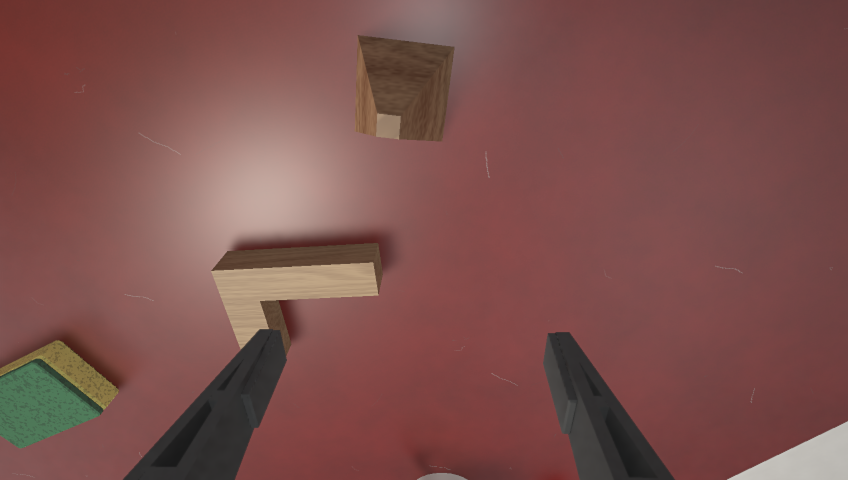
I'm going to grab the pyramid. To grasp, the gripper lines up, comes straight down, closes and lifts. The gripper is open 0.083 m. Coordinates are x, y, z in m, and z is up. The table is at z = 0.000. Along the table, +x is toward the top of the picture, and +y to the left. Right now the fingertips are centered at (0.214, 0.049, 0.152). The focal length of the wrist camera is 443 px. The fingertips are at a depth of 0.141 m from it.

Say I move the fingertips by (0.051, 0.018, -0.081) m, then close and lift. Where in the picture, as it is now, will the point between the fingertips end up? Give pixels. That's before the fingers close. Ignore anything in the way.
(380, 119)

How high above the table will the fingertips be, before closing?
0.071 m

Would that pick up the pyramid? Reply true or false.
true

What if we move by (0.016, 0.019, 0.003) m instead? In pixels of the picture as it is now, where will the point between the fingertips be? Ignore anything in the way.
(346, 310)

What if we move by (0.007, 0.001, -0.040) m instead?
(415, 261)
